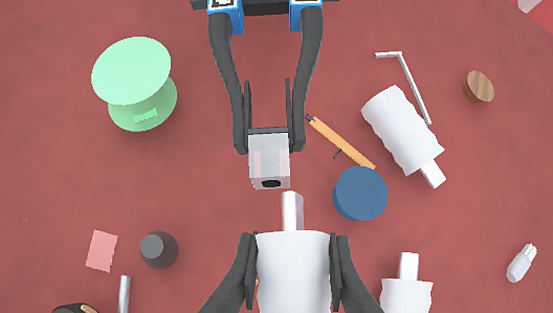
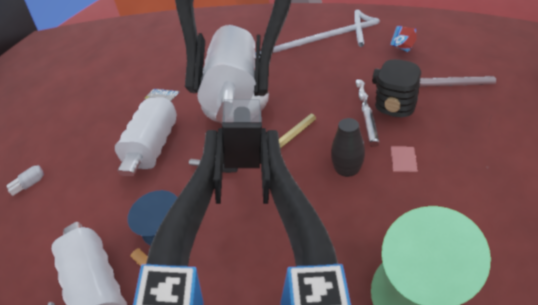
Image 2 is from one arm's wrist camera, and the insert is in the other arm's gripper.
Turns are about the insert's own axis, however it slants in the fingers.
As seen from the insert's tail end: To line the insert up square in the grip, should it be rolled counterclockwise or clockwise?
Clockwise
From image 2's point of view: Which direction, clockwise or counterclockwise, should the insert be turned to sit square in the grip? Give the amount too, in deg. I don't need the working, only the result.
Counterclockwise, 21°
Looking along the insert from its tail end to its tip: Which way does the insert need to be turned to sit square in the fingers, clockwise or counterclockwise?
Clockwise
